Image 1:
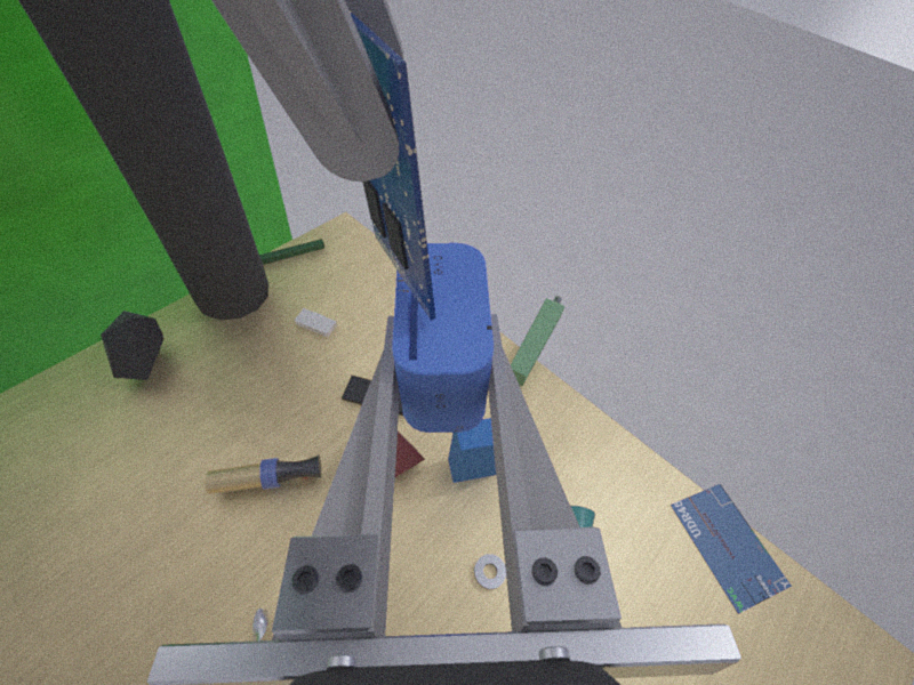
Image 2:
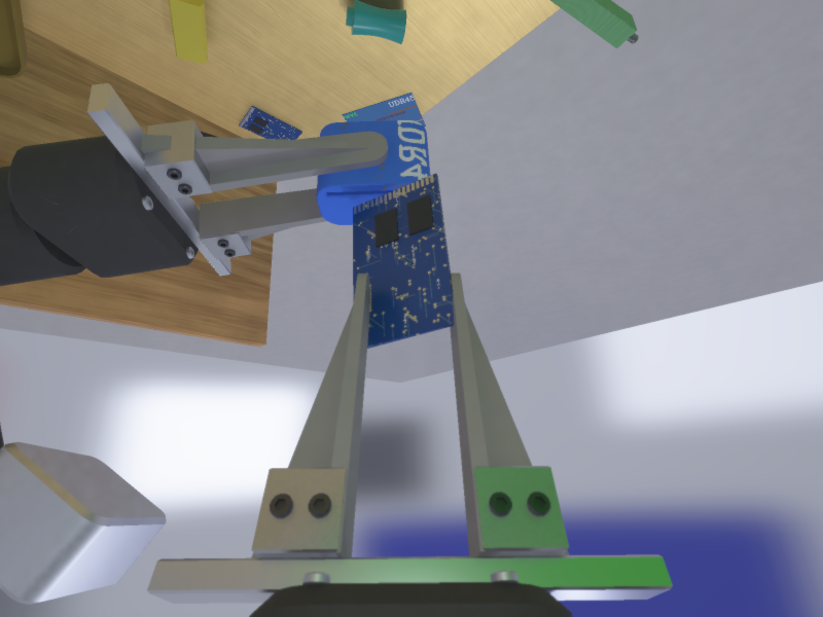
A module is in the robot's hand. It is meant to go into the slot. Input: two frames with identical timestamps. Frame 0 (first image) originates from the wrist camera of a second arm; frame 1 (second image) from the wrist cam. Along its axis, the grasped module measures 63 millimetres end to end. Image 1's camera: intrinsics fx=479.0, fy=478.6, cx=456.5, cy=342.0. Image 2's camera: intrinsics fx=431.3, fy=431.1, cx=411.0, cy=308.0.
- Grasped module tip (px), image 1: (403, 275)
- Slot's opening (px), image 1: (414, 301)
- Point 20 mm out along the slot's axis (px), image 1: (409, 247)
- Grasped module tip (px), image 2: (393, 191)
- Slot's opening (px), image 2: (373, 193)
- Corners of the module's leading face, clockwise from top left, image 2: (352, 207), (436, 172), (437, 175), (354, 209)
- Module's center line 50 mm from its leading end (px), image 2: (400, 303)
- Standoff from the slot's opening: 1.9 mm
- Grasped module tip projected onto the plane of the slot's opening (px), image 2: (393, 187)
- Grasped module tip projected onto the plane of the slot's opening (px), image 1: (404, 280)
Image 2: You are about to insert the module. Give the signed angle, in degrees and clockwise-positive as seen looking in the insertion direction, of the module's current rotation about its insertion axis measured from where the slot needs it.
-27°
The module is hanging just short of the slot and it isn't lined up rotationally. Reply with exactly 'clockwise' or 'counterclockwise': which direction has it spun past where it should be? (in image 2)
counterclockwise
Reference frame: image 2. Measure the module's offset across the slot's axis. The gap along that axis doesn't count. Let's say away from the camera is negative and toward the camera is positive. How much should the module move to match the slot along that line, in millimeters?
-3.3 mm
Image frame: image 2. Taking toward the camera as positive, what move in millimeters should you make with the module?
-3.3 mm
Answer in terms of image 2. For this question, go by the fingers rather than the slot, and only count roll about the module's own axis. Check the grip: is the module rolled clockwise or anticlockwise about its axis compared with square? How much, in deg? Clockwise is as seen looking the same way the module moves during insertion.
Anticlockwise, 27 degrees
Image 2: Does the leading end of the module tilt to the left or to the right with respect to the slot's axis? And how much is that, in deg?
Left, 1 degree
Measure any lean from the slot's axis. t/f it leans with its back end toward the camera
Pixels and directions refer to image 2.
true
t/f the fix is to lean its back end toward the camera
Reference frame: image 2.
false
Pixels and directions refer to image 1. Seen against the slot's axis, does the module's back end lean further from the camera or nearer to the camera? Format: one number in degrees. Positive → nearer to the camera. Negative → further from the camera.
-1
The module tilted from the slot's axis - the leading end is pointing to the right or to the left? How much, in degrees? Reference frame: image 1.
Right, 3 degrees
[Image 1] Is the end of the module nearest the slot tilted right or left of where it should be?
right
